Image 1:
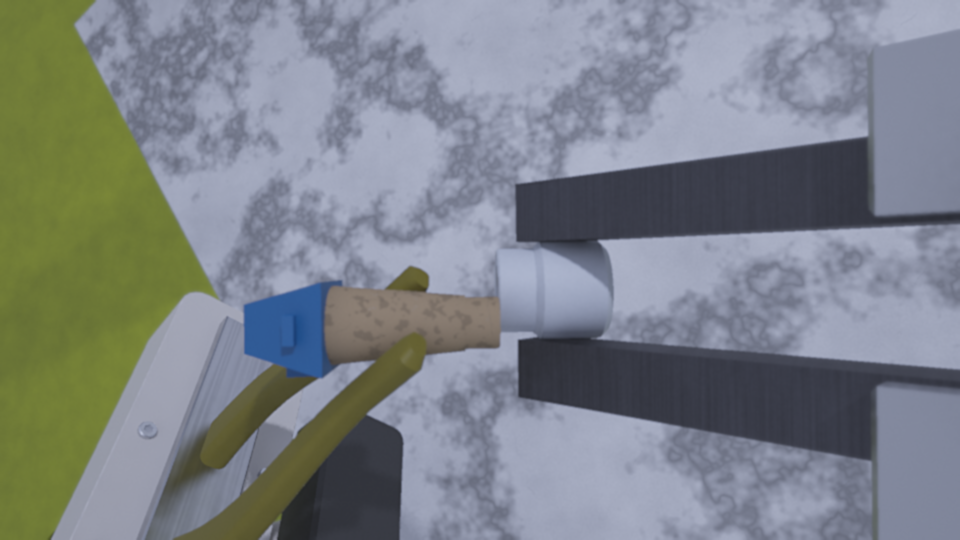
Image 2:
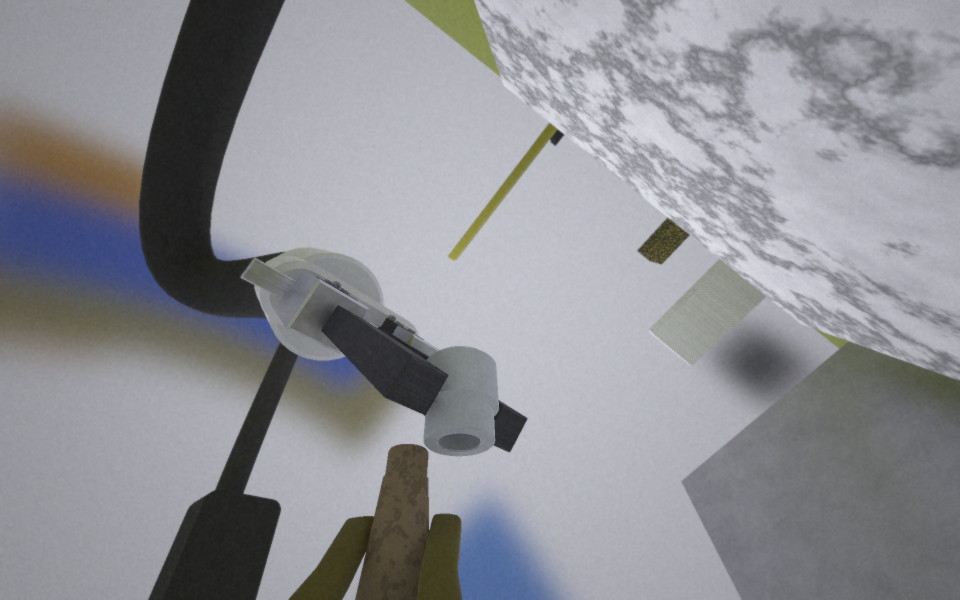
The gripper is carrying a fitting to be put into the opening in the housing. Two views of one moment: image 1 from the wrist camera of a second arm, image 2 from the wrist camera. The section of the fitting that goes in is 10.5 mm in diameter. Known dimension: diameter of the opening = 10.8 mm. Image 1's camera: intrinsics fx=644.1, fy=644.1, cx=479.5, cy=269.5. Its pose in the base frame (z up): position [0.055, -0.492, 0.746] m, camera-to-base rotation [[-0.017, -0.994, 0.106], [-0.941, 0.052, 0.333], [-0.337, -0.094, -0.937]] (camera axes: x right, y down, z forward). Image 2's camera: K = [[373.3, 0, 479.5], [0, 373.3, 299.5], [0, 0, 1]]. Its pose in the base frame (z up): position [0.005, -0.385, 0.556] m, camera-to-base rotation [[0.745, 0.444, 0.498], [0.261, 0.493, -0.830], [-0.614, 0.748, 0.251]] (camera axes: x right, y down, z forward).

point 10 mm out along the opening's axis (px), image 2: (458, 484)
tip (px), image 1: (499, 322)
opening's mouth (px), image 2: (459, 443)
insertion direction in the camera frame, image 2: [-0.02, -0.73, 0.69]
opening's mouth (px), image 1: (496, 290)
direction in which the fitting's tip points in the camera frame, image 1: [1.00, -0.01, 0.02]
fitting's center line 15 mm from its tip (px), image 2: (402, 515)
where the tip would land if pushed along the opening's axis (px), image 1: (500, 322)
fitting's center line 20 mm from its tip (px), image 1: (399, 324)
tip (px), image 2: (408, 451)

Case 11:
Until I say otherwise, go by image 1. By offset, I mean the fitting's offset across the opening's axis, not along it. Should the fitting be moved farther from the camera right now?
Yes

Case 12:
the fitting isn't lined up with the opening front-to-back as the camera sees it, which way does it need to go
back, away from the camera

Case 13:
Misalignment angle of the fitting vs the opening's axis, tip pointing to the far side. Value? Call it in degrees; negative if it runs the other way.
0
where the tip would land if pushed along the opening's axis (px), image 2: (408, 450)
